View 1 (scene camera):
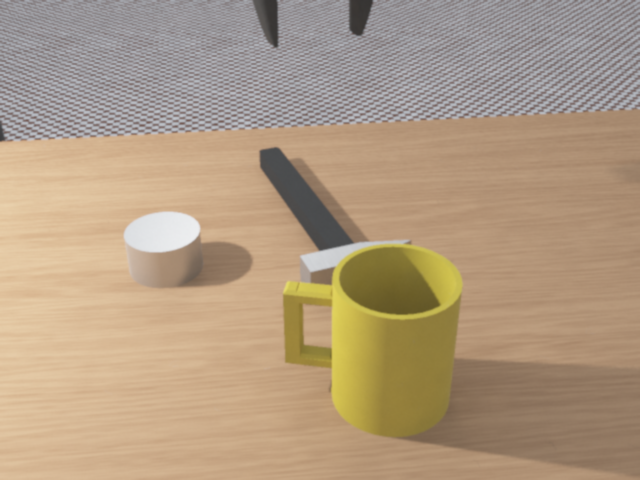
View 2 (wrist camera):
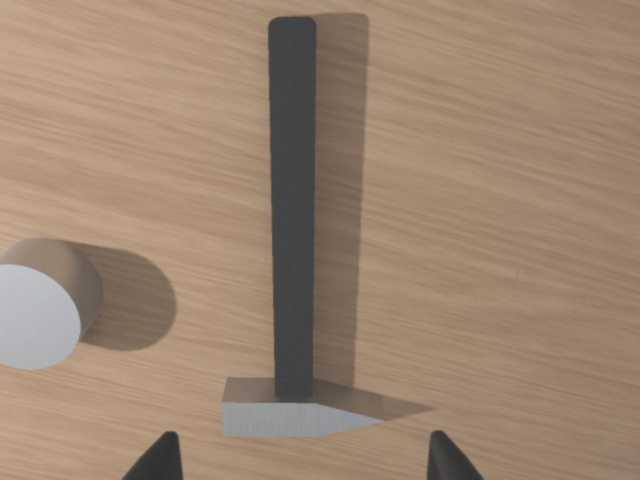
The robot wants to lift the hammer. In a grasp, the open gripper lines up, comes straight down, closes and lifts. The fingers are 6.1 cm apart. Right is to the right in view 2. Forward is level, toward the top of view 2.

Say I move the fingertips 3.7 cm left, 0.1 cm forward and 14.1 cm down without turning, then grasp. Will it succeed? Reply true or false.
false

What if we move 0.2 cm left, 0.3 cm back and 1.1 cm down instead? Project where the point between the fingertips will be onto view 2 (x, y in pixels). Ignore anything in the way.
(296, 436)

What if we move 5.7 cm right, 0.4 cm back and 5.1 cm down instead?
(478, 354)
